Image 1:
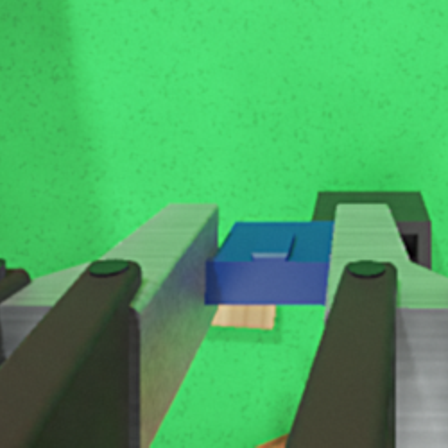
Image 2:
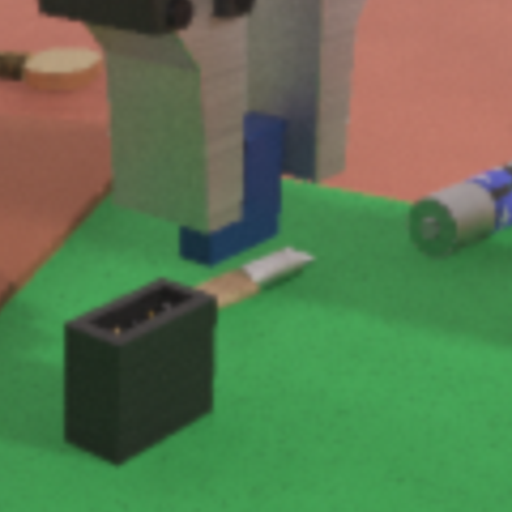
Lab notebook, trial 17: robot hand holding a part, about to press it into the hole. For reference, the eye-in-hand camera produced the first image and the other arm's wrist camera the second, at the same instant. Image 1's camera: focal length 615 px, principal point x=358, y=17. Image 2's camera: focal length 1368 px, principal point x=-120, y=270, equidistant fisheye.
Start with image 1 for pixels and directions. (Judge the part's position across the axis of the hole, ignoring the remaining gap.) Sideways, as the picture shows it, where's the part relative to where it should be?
Too far left
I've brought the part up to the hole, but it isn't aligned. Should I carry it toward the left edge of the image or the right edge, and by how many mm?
The right edge, 17.8 mm
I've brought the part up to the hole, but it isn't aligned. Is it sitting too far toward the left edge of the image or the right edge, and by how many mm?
The left edge, 17.8 mm
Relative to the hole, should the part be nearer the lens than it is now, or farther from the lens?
Farther
